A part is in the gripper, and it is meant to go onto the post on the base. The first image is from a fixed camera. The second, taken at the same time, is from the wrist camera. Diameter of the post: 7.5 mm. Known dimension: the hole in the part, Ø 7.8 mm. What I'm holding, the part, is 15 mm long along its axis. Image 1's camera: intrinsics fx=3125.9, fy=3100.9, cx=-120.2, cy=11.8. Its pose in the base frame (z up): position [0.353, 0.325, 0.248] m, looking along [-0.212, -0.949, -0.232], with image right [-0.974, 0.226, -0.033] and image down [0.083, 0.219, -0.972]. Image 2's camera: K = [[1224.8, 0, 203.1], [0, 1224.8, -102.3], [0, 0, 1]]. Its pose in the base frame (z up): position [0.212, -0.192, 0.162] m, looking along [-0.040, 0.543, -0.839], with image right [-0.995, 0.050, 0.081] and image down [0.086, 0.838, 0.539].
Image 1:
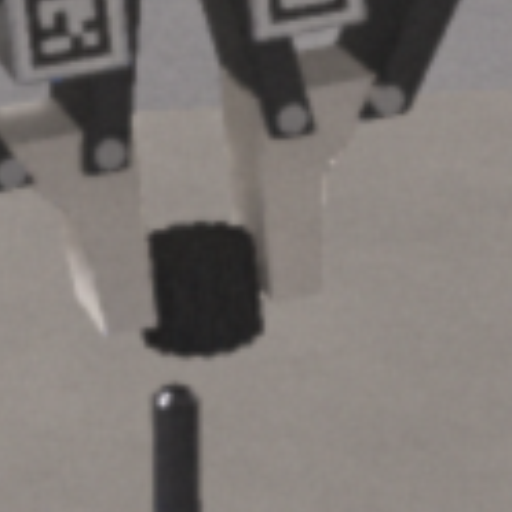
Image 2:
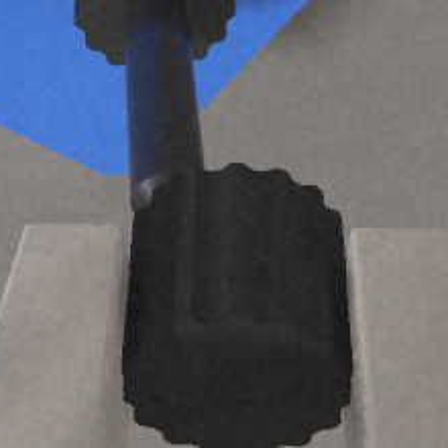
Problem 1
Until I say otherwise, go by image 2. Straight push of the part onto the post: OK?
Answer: Not yet. Swing the part's tail end 6.4° right and 2.3° closer to the camera, pivoting on its leading end. Move the part 6 mm left and 4 mm farther from the camera. Then guide it straight on.
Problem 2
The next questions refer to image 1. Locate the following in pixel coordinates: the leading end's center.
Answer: (203, 333)
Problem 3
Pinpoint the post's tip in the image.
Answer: (175, 389)
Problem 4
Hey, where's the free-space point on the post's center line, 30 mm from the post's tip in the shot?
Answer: (173, 202)
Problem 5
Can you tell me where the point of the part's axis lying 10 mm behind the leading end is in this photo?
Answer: (196, 273)
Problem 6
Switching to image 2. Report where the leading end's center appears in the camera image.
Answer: (237, 236)
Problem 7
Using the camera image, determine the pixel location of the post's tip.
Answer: (170, 211)
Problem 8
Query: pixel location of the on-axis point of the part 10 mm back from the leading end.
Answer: (236, 334)
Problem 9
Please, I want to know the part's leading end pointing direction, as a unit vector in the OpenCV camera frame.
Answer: [0.03, -0.58, 0.81]
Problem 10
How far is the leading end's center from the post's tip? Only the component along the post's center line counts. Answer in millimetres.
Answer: 7 mm
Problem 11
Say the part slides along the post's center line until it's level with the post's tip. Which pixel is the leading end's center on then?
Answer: (229, 177)
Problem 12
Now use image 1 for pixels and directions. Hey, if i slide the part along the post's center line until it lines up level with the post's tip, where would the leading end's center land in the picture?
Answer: (203, 376)
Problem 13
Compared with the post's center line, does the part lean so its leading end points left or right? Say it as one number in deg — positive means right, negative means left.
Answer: 5.2
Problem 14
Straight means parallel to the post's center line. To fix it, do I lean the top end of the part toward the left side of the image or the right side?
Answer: Right side
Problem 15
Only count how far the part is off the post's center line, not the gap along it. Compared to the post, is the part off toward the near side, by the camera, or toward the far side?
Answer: Toward the far side, 5 mm.
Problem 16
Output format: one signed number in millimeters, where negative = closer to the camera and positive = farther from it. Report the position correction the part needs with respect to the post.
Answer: -5
